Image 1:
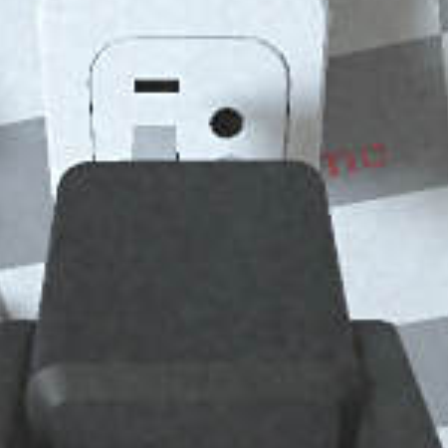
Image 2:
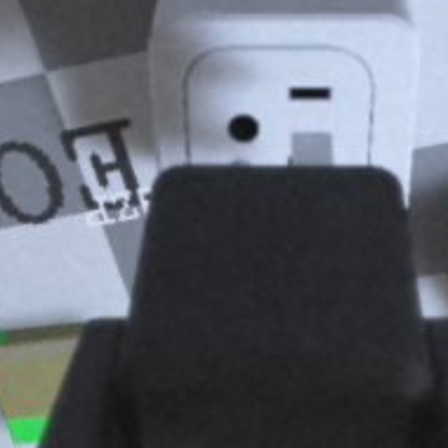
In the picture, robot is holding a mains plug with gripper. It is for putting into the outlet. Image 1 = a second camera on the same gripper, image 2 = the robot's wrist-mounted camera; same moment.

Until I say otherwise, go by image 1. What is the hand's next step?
It's lined up and straight, so guide it straight in.
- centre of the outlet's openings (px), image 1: (189, 123)
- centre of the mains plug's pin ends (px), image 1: (190, 166)
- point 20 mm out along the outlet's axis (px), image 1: (189, 187)
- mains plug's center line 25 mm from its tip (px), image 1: (191, 259)
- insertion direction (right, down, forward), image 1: [0.00, -0.63, 0.78]
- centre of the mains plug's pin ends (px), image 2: (278, 171)
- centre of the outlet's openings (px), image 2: (278, 128)
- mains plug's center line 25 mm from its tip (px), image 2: (276, 258)
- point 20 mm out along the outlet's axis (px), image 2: (278, 188)
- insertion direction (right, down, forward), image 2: [0.00, -0.63, 0.78]
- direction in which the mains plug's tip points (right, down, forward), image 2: [0.01, -0.63, 0.78]
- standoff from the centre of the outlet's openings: 14.2 mm
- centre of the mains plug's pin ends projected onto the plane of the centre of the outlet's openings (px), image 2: (278, 129)
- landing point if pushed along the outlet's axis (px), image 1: (190, 122)
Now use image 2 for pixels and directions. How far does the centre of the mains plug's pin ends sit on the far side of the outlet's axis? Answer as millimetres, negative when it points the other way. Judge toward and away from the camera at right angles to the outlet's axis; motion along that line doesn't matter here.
0.2
